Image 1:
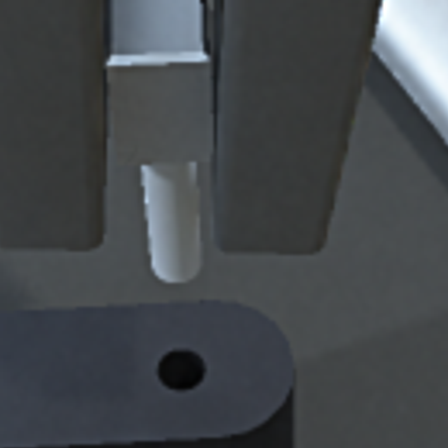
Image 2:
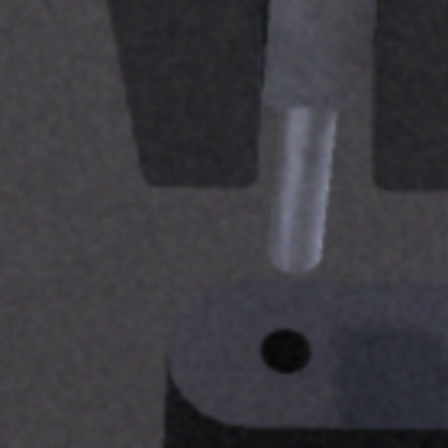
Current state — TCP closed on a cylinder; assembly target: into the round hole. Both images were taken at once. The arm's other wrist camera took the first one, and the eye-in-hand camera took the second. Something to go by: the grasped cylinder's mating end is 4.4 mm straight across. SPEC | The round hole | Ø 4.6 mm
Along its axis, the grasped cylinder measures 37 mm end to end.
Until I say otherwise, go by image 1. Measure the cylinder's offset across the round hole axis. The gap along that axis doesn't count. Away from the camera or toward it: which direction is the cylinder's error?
Away from the camera.
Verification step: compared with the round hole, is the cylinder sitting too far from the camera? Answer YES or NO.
YES
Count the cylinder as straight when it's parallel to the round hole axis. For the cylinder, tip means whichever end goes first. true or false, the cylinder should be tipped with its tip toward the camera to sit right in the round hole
true
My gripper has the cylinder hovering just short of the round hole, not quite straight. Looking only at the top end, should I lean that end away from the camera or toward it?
Away from the camera.
